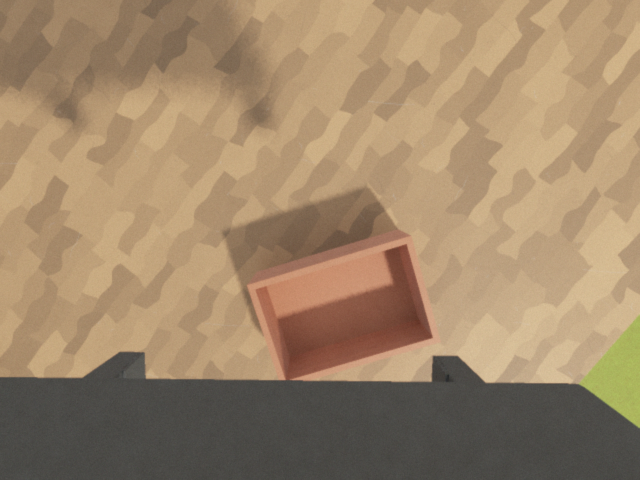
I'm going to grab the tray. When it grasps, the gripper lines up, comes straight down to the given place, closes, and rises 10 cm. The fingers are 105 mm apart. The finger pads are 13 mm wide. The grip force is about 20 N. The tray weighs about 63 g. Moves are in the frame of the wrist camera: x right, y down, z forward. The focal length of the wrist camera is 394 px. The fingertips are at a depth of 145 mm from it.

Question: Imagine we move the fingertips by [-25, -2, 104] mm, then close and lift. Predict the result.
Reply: It's held firmly, and lifts cleanly.

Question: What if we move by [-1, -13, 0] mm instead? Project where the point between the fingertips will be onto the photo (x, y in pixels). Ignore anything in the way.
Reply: [287, 334]
